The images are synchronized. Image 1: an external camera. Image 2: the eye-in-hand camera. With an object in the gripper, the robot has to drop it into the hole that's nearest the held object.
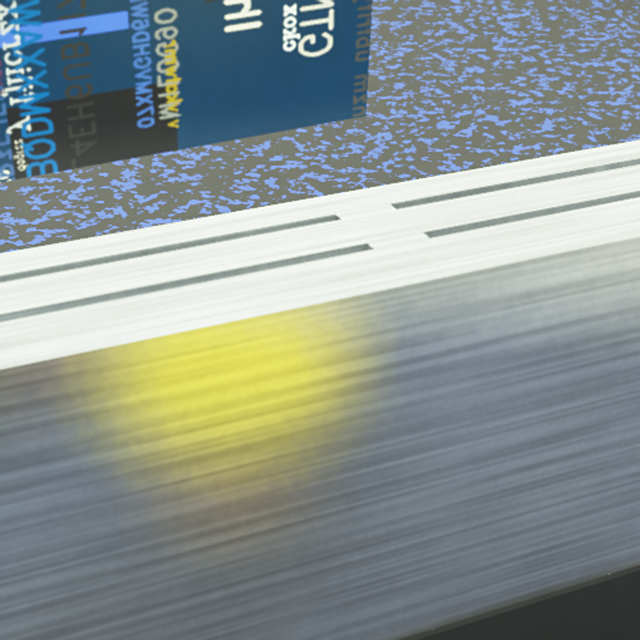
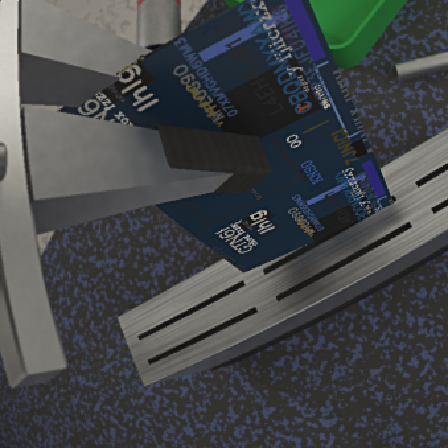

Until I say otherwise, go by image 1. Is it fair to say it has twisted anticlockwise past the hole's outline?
No

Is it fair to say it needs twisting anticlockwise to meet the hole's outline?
Yes

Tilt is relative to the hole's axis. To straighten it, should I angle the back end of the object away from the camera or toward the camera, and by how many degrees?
Away from the camera, 17 degrees

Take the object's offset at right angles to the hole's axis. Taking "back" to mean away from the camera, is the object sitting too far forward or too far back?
too far back

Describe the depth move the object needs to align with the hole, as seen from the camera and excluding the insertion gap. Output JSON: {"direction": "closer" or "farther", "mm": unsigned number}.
{"direction": "closer", "mm": 2.9}

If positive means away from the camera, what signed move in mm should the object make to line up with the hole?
-2.9 mm
